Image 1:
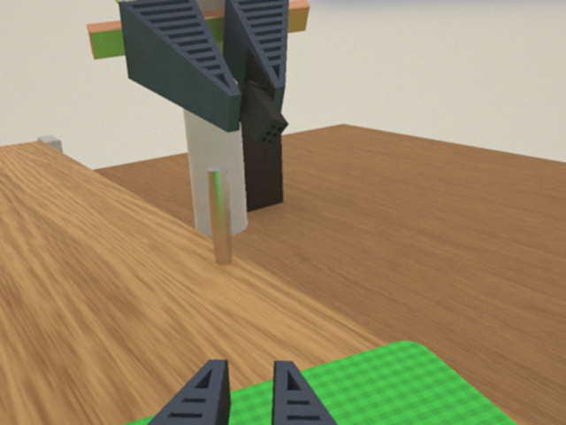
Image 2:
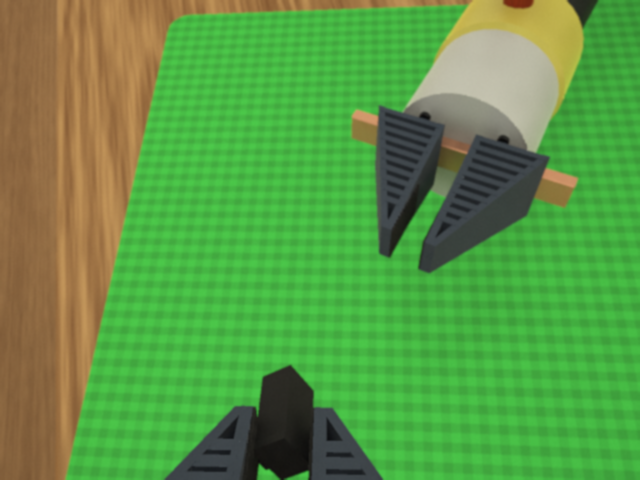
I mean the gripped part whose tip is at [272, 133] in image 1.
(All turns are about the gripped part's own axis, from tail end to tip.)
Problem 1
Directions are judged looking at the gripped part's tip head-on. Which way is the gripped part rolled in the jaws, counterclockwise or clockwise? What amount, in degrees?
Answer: 32° clockwise
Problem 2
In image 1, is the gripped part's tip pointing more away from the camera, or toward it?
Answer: toward
